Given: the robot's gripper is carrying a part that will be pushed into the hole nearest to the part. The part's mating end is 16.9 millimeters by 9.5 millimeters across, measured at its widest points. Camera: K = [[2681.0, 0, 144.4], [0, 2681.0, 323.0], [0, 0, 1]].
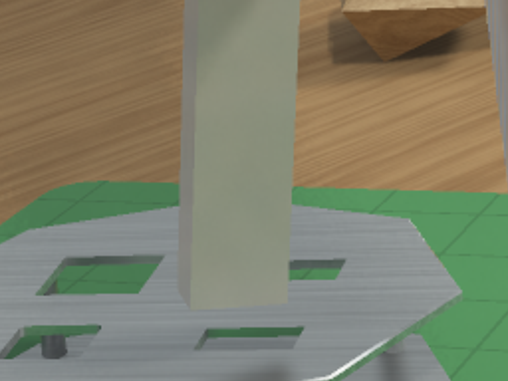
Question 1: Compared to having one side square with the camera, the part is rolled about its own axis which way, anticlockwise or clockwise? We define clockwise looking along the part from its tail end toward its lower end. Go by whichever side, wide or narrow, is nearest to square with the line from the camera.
Anticlockwise
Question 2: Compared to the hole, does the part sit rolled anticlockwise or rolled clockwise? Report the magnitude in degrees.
Anticlockwise, 28°
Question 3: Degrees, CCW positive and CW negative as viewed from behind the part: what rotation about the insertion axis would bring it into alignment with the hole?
-28°
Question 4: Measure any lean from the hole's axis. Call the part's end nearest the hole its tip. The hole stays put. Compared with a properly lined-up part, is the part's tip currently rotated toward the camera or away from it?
The tip is rotated 2° away from the camera.
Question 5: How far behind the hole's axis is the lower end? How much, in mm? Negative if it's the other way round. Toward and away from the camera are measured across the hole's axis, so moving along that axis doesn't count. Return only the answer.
-0.5
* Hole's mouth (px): [248, 338]
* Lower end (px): [231, 296]
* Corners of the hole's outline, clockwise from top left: [206, 328], [304, 326], [292, 349], [192, 350]
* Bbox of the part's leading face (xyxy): [177, 282, 287, 310]
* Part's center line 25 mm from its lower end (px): [236, 157]
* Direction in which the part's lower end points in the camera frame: [-0.02, 0.92, 0.39]
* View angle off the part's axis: 68°
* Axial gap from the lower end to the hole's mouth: 8.2 mm
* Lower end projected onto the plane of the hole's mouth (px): [237, 341]
